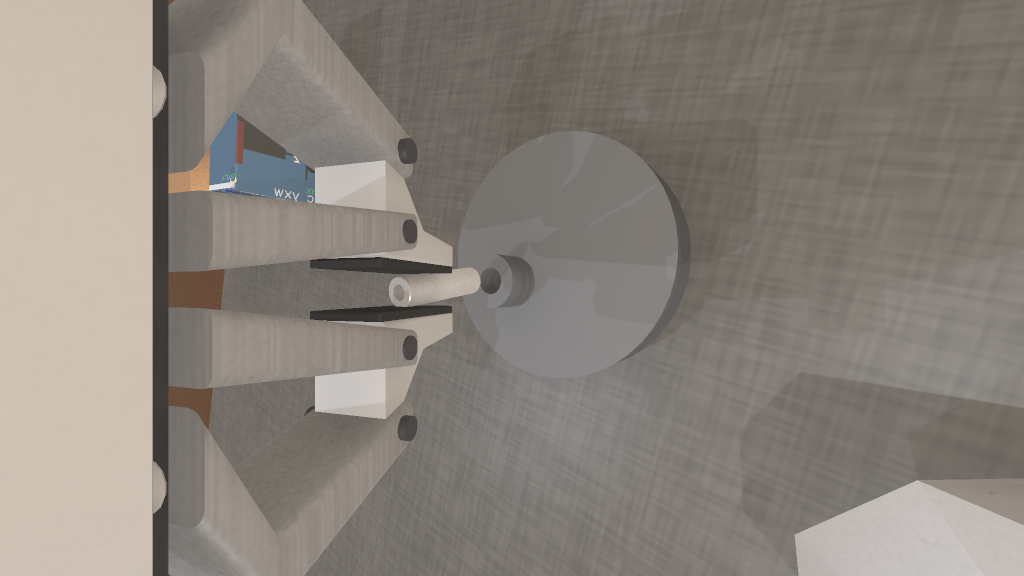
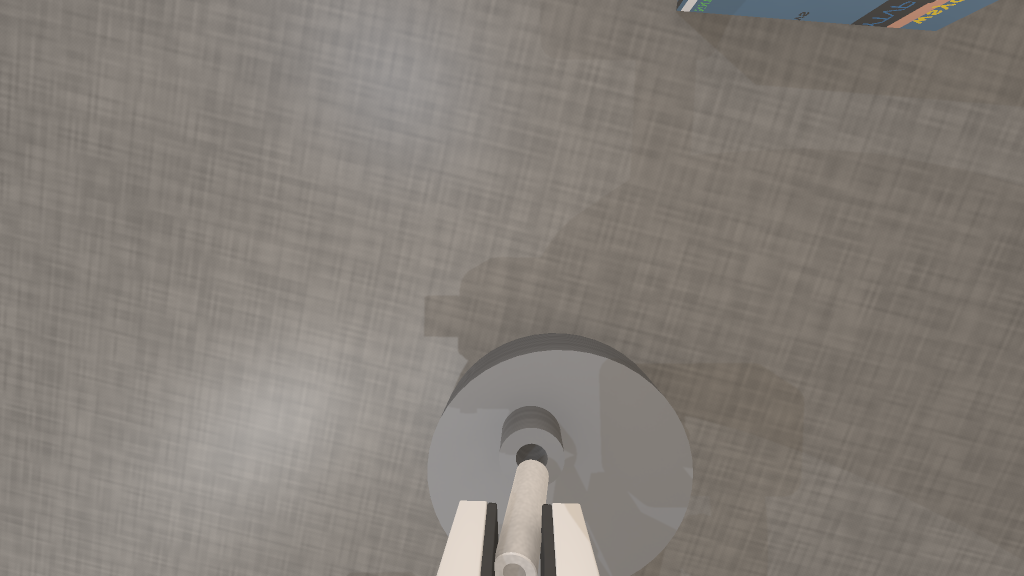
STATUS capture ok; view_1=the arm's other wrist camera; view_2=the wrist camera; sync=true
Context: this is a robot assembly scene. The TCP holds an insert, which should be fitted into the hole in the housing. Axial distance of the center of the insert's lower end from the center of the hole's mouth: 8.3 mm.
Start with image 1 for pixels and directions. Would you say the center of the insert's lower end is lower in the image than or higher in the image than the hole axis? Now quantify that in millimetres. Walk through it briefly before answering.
Leading end at [470, 280], hole at [490, 280]
Gap along the axis ≈ 8.3 mm
Pushed straight in, it lands at [487, 280]
Its miss has a component of 0.1 px down in the image
Scale that way ≈ 3.23 px/mm
Offset = 0.1 / 3.23 = 0.0 mm
=> 0.0 mm
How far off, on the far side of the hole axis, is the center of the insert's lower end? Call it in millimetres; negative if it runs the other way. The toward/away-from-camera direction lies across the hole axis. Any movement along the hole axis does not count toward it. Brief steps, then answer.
Image 1: leading end at [470, 280], hole at [490, 280]
Image 2: leading end at [532, 474], hole at [531, 458]
Let g be the gap along the axis, d the offset away from image 1's camera, and s the offset downward in image 1
s ≈ 0.0 mm
In image 1 it looks 5.9 mm out along the axis: 0.61 g + 0.79 d = 5.9
In image 2 it looks 3.5 mm out along the axis: 0.53 g - 0.85 d - 0.06 s = 3.5
Solving: g = 8.3 mm, d = 1.1 mm
=> 1.1
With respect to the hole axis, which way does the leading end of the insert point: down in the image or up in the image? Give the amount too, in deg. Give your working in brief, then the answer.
Leading end at [470, 280]
20 mm back along its center line: [419, 289]
If it were straight, that would be at [417, 278]
The difference has a component of 10.3 px down in the image
At about 3.99 px/mm, that's 10.3 / 3.99 = 2.6 mm
Its back end leans asin(2.6 / 20) = 7° that way, so its leading end points up in the image
=> 7° up
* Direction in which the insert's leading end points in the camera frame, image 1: [0.55, -0.13, 0.83]
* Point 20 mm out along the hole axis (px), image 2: [533, 514]
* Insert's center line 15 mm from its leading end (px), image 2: [523, 522]
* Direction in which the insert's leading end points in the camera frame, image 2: [0.17, -0.16, 0.97]
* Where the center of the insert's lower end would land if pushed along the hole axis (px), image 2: [531, 454]
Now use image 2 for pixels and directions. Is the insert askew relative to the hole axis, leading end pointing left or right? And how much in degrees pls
7° right
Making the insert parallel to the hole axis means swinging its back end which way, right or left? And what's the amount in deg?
7° right
